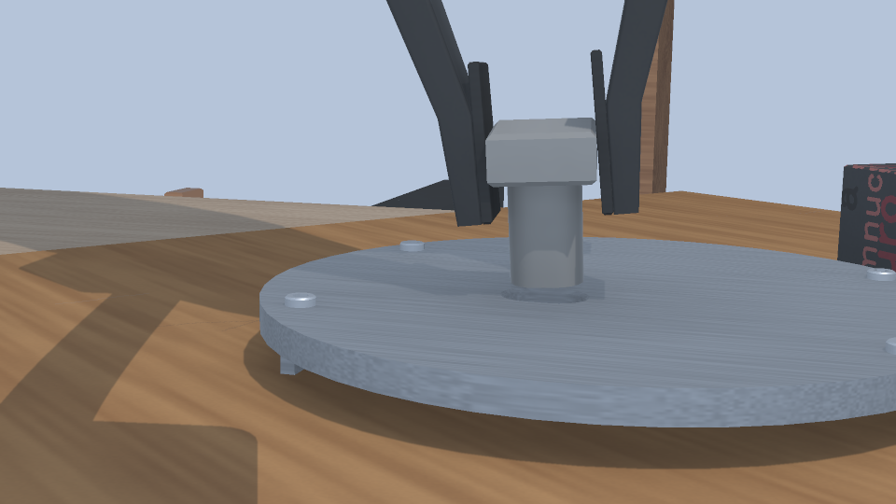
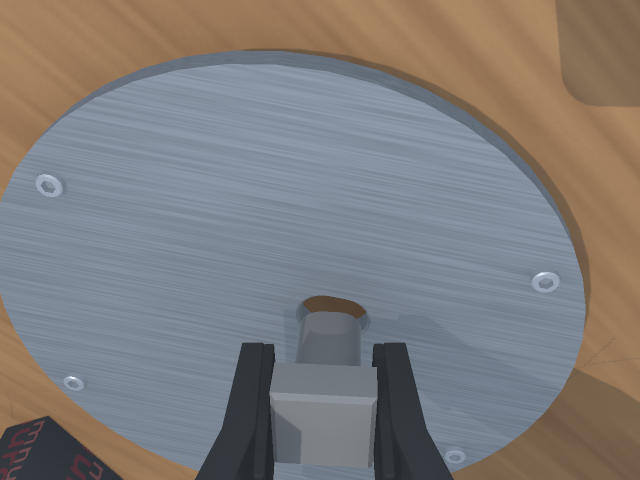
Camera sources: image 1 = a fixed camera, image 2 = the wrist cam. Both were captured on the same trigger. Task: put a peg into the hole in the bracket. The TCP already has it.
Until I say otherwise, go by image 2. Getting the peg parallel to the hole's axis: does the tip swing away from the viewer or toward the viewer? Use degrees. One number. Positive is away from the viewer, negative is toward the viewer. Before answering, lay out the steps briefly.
Tip at [330, 329]
30 mm back along its center line: [323, 427]
If it were straight, that would be at [316, 435]
The difference has a component of 7.9 px toward the viewer
At about 2.89 px/mm, that's 7.9 / 2.89 = 2.7 mm
Its rear end leans asin(2.7 / 30) = 5° that way, so its tip points away from the viewer
=> -5
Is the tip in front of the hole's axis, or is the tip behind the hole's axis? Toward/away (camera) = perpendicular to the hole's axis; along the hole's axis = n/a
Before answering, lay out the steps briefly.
Image 2: tip at [330, 329], hole at [332, 318]
Image 1: tip at [546, 280], hole at [544, 295]
Let g be the gap along the axis, d the offset away from image 2's camera, and s the offset to the right in image 2
s ≈ -0.3 mm
In image 2 it looks 2.7 mm out along the axis: 0.72 g + 0.7 d = 2.7
In image 1 it looks 3.1 mm out along the axis: 0.98 g + 0.2 d + 0.03 s = 3.1
Solving: g = 3.0 mm, d = 0.8 mm
=> behind
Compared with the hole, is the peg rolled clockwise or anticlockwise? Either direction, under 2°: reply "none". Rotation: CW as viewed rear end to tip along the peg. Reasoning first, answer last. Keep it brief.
Across its tip, its midline runs from [299, 327] to [361, 330]
Matched to the hole, that would run from [300, 324] to [360, 334]
So it's rolled about 9° anticlockwise
=> anticlockwise
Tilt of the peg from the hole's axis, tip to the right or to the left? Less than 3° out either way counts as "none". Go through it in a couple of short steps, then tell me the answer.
Tip at [330, 329]
30 mm back along its center line: [323, 427]
If it were straight, that would be at [316, 435]
The difference has a component of 5.9 px to the right
At about 4.89 px/mm, that's 5.9 / 4.89 = 1.2 mm
Its rear end leans asin(1.2 / 30) = 2° that way, so its tip points to the left
=> none
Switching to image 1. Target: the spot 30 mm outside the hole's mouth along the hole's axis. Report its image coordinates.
[548, 148]
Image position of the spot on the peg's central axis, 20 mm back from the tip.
[544, 184]
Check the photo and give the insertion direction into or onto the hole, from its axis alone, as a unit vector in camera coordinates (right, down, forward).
[-0.01, 0.98, 0.17]
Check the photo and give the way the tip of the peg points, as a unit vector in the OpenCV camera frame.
[0.05, 0.97, 0.25]
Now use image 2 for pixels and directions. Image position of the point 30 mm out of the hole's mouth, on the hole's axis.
[319, 421]
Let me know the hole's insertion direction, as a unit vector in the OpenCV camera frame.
[0.12, -0.63, 0.77]
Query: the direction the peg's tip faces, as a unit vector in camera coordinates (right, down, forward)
[0.07, -0.56, 0.83]
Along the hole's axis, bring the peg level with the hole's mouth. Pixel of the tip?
[331, 320]
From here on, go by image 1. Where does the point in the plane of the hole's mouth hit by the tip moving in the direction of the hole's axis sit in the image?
[546, 294]
